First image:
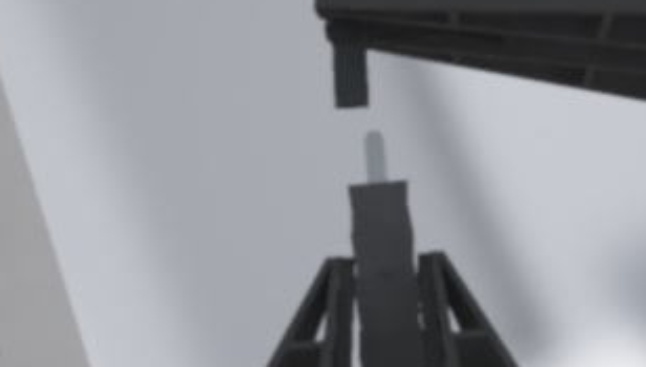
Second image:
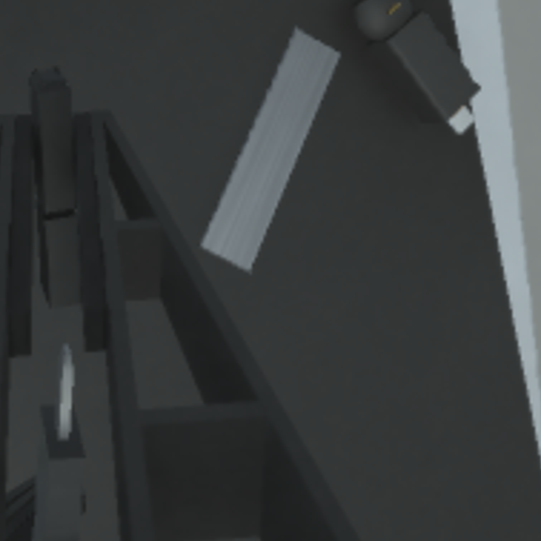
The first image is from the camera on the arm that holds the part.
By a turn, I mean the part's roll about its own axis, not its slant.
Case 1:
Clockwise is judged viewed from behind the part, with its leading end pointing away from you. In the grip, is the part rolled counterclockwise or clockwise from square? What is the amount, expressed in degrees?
0 degrees
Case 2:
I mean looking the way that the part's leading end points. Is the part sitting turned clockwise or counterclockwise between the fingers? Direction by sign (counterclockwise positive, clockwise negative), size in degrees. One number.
0
